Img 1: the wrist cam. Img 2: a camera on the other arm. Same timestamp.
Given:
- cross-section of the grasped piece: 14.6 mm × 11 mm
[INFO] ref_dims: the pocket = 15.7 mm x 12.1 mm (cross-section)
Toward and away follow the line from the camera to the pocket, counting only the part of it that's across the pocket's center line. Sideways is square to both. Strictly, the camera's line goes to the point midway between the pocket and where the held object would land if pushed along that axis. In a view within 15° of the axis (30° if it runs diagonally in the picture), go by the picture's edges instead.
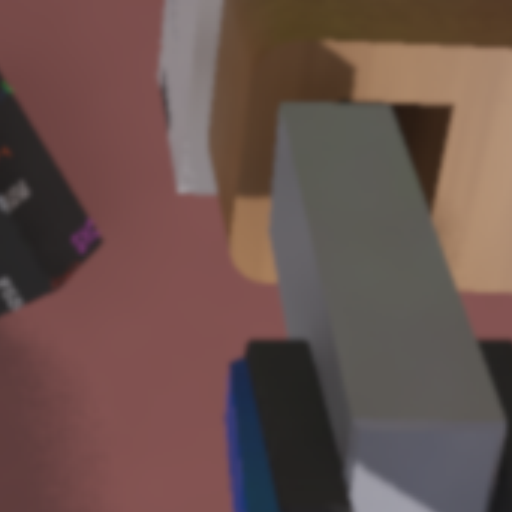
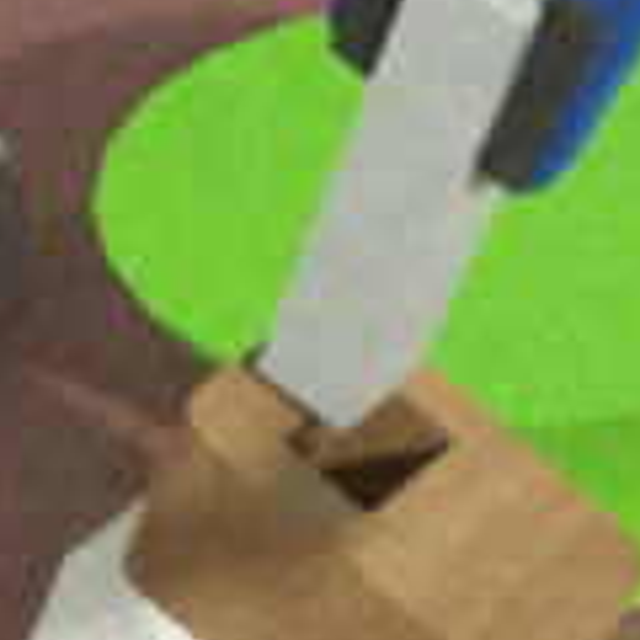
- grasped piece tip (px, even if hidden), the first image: (326, 166)
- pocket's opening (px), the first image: (384, 170)
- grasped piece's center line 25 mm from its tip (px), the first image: (358, 285)
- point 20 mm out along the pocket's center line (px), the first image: (422, 261)
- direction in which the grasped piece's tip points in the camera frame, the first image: [0.04, -0.55, 0.84]
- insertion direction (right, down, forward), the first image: [0.00, -0.55, 0.84]
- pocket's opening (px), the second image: (370, 440)
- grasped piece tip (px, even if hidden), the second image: (339, 368)
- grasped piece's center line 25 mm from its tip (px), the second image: (410, 205)
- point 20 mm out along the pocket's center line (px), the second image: (433, 321)
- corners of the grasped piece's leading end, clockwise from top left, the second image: (263, 372), (338, 308), (413, 365), (341, 430)
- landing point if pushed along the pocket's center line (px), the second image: (329, 388)
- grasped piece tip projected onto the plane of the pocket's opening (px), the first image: (321, 152)
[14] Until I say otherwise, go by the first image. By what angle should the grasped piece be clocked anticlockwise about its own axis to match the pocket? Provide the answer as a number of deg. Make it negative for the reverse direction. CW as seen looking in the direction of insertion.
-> -3
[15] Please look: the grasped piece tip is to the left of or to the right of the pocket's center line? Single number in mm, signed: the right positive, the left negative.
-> -5.4
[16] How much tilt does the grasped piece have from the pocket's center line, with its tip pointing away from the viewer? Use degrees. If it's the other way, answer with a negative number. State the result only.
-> 1
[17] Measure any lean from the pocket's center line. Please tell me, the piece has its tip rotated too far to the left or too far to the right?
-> Too far to the right.
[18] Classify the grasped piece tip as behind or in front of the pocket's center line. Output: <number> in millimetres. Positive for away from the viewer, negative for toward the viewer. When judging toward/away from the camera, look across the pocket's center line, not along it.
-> -4.8
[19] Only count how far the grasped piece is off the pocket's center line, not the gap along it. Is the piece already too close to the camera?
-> Yes
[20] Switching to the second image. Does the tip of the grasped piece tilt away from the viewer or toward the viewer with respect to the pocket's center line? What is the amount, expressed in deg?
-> 1 degree toward
